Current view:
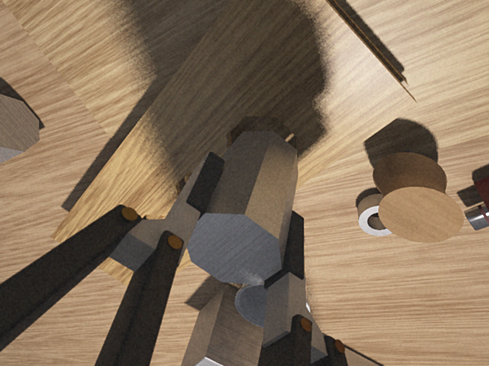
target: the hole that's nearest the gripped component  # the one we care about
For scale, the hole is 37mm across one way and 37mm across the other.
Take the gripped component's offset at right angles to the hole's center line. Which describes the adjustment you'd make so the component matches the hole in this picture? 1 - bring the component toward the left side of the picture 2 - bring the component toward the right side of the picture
1

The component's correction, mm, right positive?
-2.3 mm

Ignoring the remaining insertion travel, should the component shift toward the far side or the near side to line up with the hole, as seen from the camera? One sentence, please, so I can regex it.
It should shift toward the near side.
